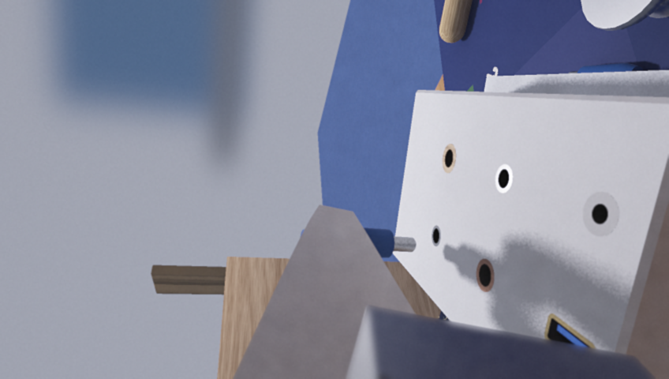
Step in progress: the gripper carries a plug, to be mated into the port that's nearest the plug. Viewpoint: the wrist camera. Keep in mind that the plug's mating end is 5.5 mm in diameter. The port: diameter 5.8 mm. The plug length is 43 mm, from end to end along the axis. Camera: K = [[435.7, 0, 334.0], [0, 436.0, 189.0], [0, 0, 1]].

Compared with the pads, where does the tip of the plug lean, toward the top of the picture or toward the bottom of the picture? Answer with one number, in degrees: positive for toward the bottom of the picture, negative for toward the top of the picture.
0
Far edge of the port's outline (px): [432, 235]
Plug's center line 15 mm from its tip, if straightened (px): [374, 243]
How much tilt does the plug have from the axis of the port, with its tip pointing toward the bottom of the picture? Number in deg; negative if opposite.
1
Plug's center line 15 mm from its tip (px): [377, 243]
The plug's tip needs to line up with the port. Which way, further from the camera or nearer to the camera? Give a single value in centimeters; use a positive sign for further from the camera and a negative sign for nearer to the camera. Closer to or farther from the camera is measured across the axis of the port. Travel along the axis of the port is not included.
-0.05
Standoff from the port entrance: 0.87 cm
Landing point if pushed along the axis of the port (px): [435, 245]
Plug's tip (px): [413, 244]
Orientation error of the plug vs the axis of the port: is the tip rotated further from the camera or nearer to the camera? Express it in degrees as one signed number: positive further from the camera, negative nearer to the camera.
10
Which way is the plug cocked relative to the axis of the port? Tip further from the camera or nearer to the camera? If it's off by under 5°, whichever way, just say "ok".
Further
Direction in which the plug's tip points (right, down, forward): [0.92, 0.09, 0.37]
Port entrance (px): [436, 235]
